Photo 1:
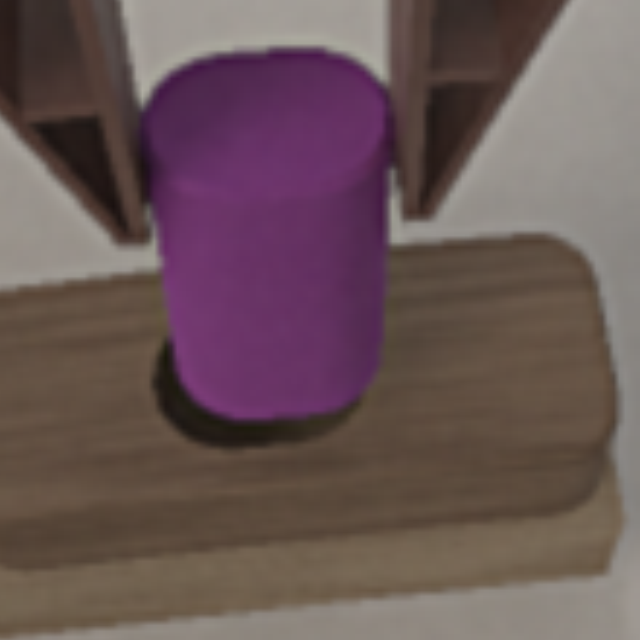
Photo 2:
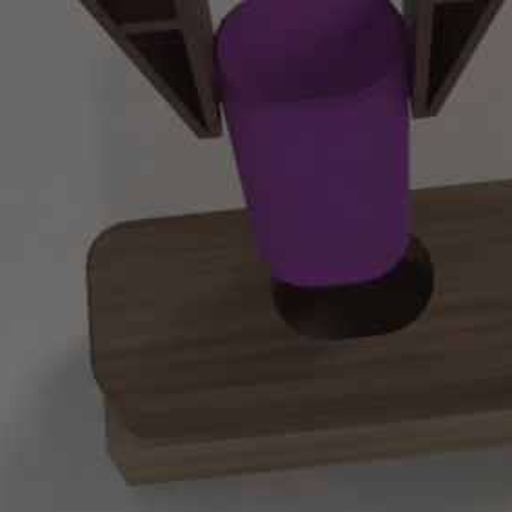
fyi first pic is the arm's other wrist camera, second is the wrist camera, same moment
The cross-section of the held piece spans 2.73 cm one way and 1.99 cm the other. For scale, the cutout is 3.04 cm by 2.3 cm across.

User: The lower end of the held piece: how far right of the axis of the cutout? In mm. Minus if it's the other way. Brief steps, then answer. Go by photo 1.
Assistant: Lower end at (279, 352), cutout at (260, 372)
Gap along the axis ≈ 11.5 mm
Pushed straight in, it lands at (283, 391)
Its miss has a component of 20.3 px right
Scale that way ≈ 7.22 px/mm
Offset = 20.3 / 7.22 = 2.8 mm
Final answer: +2.8

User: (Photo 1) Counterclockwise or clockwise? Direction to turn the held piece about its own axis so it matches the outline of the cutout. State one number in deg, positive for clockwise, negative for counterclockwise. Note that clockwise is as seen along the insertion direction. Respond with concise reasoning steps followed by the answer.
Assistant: Across its lower end, its midline runs from (186, 360) to (372, 345)
Matched to the cutout, that would run from (186, 362) to (372, 344)
So it's rolled about 1° clockwise
Final answer: -1

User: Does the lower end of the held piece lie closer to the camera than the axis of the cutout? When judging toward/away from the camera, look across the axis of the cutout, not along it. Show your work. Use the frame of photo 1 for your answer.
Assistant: Photo 1: lower end at (279, 352), cutout at (260, 372)
Photo 2: lower end at (332, 236), cutout at (352, 280)
Let g be the gap along the axis, d the offset away from photo 1's camera, and s the offset to the right in photo 1
s ≈ 2.8 mm
In photo 1 it looks 2.3 mm out along the axis: 0.46 g + 0.89 d - 0.01 s = 2.3
In photo 2 it looks 7.8 mm out along the axis: 0.43 g - 0.9 d - 0.05 s = 7.8
Solving: g = 11.5 mm, d = -3.3 mm
Final answer: yes
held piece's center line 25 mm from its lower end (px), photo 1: (274, 257)
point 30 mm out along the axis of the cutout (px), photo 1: (247, 263)
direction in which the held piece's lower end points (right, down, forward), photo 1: [0.02, 0.25, 0.97]
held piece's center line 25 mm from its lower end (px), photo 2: (323, 160)
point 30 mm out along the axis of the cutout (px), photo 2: (347, 199)
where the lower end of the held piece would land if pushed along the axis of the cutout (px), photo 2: (335, 265)

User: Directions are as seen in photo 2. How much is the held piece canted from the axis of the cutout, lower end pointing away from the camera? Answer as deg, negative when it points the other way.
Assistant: -1
